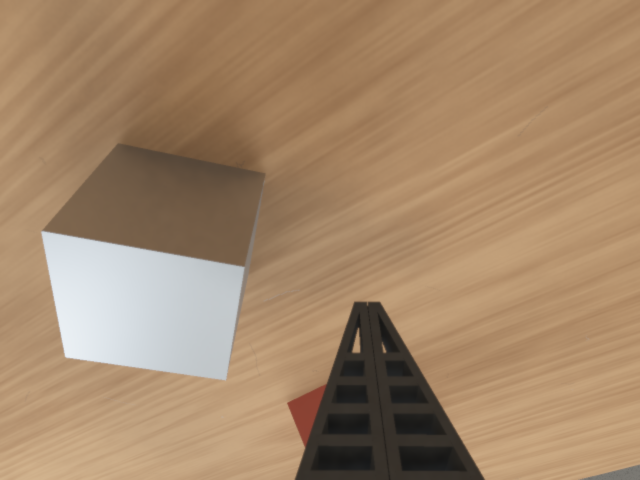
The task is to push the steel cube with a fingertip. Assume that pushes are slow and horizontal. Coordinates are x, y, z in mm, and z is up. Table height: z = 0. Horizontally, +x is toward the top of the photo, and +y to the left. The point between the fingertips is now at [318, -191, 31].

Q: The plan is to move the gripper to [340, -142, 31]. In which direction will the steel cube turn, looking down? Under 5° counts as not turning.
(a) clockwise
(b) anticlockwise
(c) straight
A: b

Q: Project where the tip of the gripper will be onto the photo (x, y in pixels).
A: [167, 238]

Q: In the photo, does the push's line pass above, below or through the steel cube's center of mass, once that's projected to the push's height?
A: Above it

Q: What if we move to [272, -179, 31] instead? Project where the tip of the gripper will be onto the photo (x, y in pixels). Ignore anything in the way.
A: [323, 404]

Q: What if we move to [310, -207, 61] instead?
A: [448, 429]

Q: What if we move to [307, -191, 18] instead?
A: [361, 301]

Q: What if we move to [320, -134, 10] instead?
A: [175, 250]

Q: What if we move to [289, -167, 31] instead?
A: [283, 372]

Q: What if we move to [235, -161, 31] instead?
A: [274, 460]

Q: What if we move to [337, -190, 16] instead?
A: [367, 214]
